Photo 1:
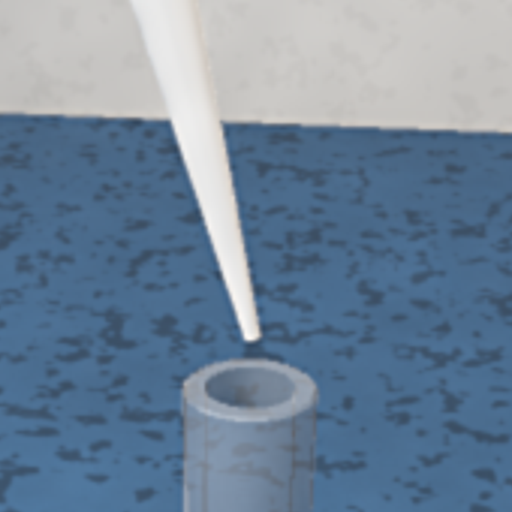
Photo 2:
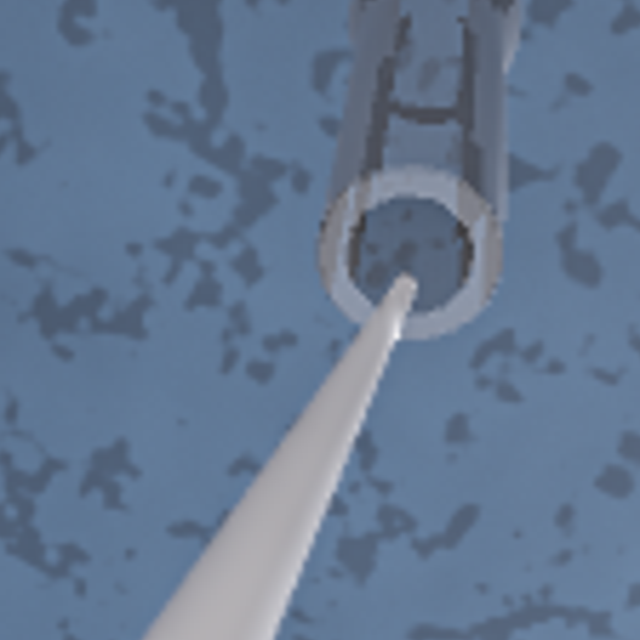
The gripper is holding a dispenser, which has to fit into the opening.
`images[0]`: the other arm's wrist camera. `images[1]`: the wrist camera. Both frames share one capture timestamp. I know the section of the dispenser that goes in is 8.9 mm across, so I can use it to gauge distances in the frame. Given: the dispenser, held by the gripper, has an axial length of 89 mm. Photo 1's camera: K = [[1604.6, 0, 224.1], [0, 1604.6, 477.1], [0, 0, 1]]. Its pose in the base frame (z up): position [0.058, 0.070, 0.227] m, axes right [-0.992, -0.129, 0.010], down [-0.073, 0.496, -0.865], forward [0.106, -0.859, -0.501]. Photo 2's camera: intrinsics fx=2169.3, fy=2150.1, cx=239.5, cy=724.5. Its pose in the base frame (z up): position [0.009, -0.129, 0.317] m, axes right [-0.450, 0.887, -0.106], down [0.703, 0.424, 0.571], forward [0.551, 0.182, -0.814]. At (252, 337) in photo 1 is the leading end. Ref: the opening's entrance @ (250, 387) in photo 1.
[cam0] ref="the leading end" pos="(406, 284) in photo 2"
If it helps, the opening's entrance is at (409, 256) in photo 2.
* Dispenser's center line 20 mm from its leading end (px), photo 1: (209, 170)
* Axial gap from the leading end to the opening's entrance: 0.64 cm
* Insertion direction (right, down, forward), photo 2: [0.11, -0.57, 0.81]

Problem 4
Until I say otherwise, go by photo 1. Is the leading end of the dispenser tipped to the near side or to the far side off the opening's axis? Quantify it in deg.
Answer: 10° to the near side

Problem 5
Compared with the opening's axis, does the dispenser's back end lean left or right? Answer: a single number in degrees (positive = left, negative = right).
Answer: 15

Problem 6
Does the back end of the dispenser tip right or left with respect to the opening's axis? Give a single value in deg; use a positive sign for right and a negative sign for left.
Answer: -15
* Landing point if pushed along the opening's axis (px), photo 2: (409, 254)
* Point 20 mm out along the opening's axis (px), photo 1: (253, 228)
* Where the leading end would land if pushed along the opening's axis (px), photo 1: (251, 387)
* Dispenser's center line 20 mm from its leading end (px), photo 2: (328, 425)
